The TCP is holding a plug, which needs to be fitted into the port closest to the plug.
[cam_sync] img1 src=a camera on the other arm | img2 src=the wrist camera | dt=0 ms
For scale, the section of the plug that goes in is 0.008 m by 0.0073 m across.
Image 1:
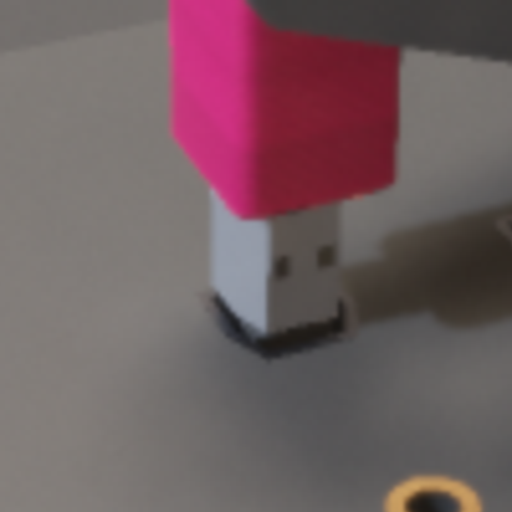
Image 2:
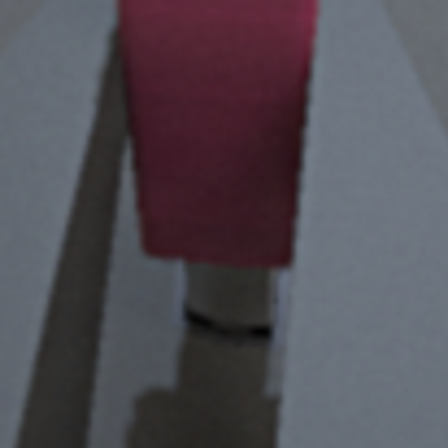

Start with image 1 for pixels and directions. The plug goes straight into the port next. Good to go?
Yes. It's lined up and straight, so push it straight in.

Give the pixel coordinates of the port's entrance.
[286, 312]

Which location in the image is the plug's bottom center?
[282, 300]

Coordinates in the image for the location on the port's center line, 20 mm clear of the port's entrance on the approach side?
[288, 77]

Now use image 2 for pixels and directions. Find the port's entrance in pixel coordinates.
[231, 293]

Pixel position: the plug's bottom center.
[233, 284]

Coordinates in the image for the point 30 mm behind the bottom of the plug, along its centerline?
[225, 60]

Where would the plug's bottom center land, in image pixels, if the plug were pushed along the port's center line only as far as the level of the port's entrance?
[233, 291]

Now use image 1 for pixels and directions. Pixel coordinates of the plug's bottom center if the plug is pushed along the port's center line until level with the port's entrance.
[282, 312]

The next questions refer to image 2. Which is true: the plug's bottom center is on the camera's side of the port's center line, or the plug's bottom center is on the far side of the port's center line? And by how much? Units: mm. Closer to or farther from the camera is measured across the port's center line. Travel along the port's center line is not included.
far side, 0.2 mm

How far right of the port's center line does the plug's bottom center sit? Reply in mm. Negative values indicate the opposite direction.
0.2
